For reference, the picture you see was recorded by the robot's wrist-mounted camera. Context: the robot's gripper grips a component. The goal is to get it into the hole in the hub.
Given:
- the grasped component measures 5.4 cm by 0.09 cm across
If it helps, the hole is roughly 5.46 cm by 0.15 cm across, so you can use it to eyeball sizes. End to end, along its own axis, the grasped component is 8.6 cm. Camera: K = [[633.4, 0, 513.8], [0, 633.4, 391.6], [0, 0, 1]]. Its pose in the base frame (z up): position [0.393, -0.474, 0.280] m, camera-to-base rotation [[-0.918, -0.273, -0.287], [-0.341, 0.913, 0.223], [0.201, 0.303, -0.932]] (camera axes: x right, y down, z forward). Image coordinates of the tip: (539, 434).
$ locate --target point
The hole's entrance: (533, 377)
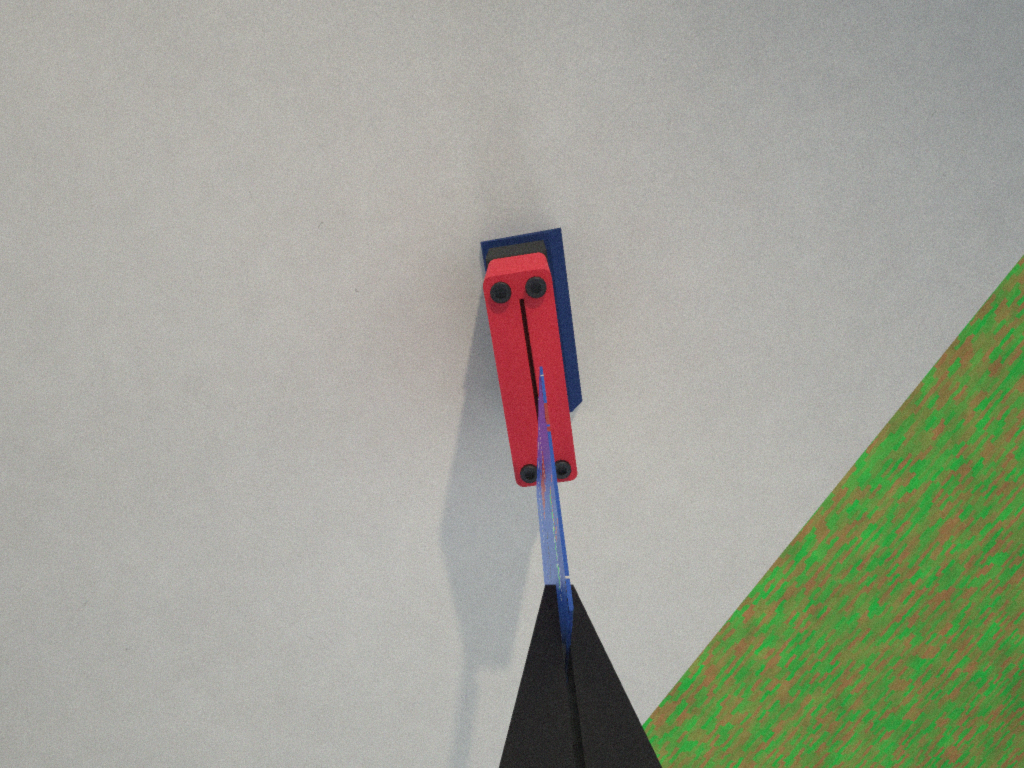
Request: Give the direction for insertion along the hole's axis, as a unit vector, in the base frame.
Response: [-0.18, -0.10, -0.98]

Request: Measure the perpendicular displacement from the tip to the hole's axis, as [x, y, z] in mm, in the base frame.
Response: [7.1, -13.8, 0.1]

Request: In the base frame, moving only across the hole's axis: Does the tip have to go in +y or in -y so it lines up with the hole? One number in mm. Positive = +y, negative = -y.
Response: -13.8

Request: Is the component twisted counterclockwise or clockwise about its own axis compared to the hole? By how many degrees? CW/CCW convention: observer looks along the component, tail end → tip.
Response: clockwise, 8°

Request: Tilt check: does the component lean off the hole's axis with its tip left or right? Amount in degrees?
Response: left, 1°

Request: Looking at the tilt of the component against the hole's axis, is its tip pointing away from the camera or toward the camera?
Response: toward

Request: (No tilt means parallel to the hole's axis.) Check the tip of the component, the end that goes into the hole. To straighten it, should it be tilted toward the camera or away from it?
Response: Away from it

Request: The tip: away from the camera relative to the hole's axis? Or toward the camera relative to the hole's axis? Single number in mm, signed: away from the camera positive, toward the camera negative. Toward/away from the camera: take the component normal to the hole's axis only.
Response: 15.5

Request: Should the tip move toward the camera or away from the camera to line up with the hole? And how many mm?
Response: toward, 15.5 mm
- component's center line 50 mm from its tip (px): (551, 554)
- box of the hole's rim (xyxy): [519, 301, 545, 448]
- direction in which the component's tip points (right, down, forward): [-0.04, -0.59, 0.81]
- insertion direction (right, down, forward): [0.01, -0.34, 0.94]
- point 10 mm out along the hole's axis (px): (533, 387)
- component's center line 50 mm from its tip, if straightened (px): (545, 513)
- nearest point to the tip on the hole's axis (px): (534, 390)
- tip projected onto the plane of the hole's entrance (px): (537, 419)
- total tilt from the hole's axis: 16°
